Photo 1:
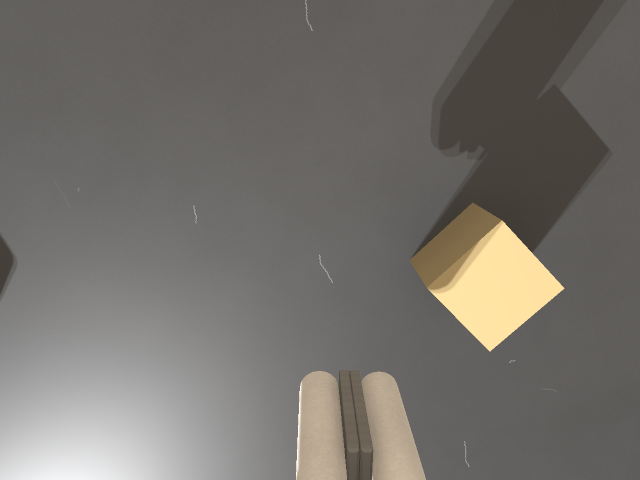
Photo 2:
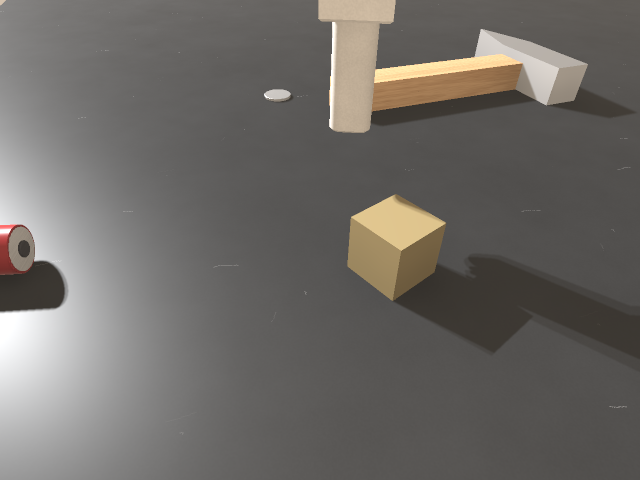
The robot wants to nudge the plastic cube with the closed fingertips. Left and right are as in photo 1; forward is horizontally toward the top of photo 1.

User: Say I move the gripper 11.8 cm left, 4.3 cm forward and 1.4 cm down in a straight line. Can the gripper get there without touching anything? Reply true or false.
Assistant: true
